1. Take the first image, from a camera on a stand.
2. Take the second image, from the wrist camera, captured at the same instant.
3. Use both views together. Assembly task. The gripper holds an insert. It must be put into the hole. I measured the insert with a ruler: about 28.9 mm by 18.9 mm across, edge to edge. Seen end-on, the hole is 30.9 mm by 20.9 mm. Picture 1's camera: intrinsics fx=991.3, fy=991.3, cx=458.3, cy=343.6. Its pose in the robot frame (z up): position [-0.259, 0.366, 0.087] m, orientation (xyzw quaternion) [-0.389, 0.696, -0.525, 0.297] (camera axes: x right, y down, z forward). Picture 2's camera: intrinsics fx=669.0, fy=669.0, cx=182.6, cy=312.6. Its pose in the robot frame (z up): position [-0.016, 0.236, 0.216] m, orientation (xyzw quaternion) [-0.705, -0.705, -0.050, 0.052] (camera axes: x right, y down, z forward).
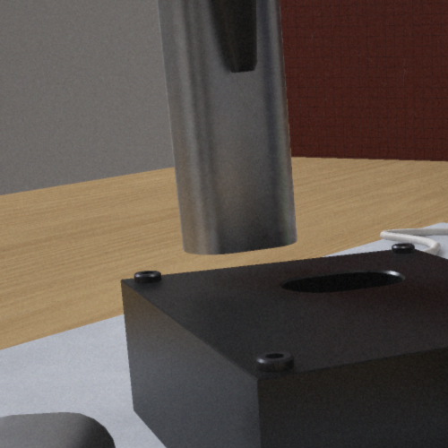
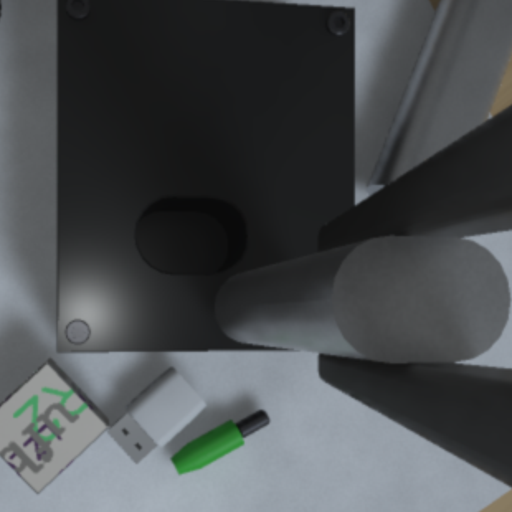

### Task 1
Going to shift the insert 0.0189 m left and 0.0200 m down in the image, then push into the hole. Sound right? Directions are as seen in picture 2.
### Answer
Not yet. That move goes the wrong way. Move the insert 0.0189 m left and 0.0200 m up in the image. Then push it straight in.
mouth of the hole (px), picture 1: (343, 280)
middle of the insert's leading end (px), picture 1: (241, 244)
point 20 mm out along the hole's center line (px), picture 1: (340, 200)
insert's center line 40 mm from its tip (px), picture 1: (226, 82)
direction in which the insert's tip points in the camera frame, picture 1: [0.02, 0.96, 0.29]
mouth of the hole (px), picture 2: (192, 235)
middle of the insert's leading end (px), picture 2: (267, 307)
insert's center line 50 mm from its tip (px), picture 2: (343, 303)
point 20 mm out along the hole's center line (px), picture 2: (205, 225)
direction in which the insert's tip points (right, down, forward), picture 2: [-0.17, 0.01, 0.99]
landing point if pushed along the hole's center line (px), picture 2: (259, 308)
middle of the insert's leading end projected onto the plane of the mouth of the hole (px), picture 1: (243, 275)
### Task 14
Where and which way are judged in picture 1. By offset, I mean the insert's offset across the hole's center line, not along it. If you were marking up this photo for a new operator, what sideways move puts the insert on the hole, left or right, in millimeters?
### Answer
Right, 24.9 mm
